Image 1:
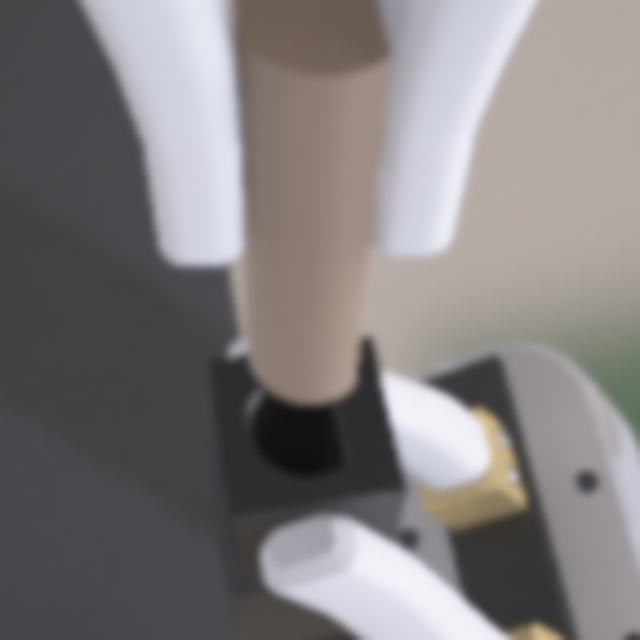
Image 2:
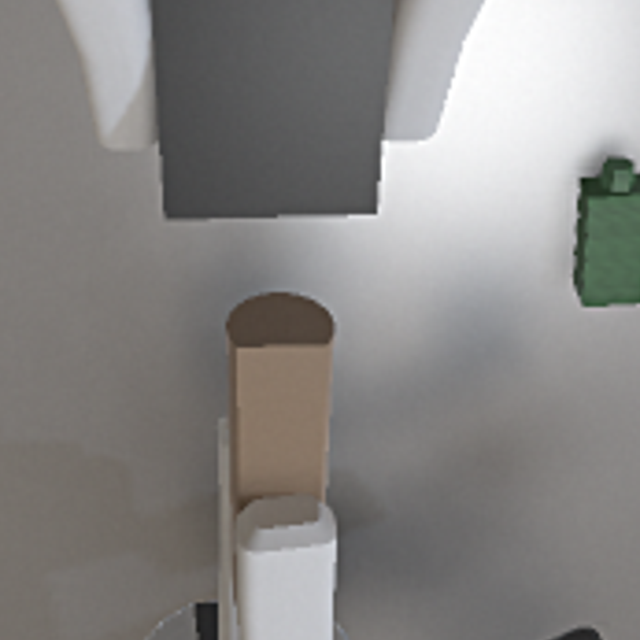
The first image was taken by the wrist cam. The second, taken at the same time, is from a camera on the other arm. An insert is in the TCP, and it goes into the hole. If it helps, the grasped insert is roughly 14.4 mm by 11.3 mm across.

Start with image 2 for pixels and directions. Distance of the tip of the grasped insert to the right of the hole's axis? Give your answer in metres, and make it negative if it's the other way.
0.002
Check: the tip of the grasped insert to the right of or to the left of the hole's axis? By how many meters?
right, 0.002 m
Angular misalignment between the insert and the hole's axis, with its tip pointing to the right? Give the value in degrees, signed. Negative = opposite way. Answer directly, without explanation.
0
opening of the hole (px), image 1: (305, 422)
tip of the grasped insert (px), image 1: (309, 347)
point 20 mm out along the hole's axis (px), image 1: (308, 353)
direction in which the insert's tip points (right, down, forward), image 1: [0.04, 0.44, 0.90]
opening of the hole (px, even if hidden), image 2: (265, 162)
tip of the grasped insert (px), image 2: (280, 326)
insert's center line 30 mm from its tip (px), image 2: (278, 481)
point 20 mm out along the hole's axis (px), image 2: (265, 295)
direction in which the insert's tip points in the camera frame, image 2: [-0.03, -0.81, -0.59]
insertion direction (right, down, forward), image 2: [-0.03, -0.81, -0.59]
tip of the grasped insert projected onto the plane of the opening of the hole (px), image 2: (282, 160)
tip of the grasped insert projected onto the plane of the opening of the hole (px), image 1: (305, 436)
